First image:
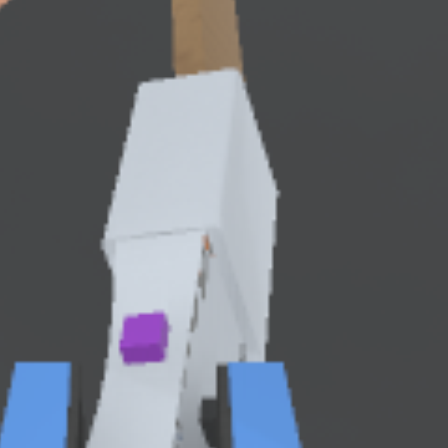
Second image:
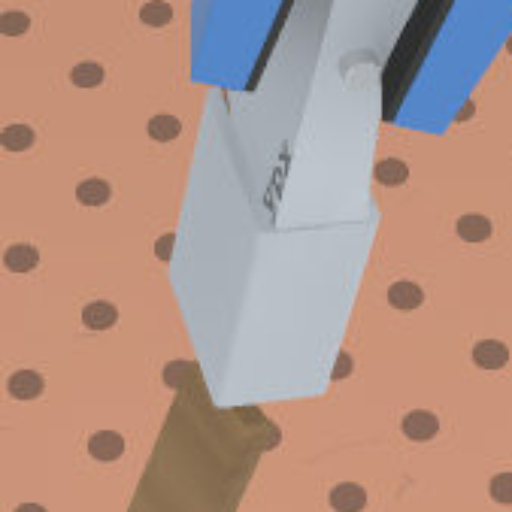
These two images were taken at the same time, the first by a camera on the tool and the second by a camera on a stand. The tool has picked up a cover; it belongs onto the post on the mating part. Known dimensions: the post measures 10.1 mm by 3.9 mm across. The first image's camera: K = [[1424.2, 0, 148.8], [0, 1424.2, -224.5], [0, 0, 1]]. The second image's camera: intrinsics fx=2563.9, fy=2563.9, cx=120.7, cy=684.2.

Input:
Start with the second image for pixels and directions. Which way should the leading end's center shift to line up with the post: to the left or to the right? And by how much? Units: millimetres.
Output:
1.2 mm right

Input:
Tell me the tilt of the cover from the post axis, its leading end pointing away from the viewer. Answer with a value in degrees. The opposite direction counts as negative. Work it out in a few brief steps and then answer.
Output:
Leading end at [245, 332]
30 mm back along its center line: [305, 105]
If it were straight, that would be at [349, 92]
The difference has a component of 26.4 px toward the viewer
At about 7.05 px/mm, that's 26.4 / 7.05 = 3.7 mm
Its tail end leans asin(3.7 / 30) = 7° that way, so its leading end points away from the viewer
So: 7

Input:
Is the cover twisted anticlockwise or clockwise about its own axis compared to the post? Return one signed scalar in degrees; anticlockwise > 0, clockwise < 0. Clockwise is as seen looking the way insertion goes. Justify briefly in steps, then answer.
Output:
Across its leading end, its midline runs from [189, 339] to [301, 325]
Matched to the post, that would run from [196, 352] to [293, 313]
So it's rolled about 17° clockwise
So: -17

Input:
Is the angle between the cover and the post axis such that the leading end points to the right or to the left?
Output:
right

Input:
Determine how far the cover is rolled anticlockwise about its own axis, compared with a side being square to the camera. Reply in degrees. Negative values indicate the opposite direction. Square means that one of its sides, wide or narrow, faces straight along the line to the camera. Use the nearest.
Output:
28

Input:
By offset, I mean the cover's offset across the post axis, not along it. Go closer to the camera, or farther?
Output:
Closer.

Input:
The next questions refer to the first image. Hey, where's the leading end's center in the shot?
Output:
[209, 139]

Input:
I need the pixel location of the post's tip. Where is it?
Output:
[213, 115]

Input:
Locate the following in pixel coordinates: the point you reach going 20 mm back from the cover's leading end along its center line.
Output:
[189, 272]

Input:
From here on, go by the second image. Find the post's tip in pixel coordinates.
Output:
[232, 391]

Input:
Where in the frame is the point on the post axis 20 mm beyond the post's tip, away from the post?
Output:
[298, 243]

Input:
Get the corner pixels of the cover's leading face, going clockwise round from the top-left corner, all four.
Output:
[165, 270], [275, 257], [327, 396], [214, 410]

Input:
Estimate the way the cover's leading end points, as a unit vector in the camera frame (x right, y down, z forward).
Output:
[-0.13, 0.53, 0.83]

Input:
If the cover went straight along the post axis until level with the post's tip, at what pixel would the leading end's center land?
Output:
[224, 380]

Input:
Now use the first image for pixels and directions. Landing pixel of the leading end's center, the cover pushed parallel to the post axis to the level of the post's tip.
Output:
[206, 105]
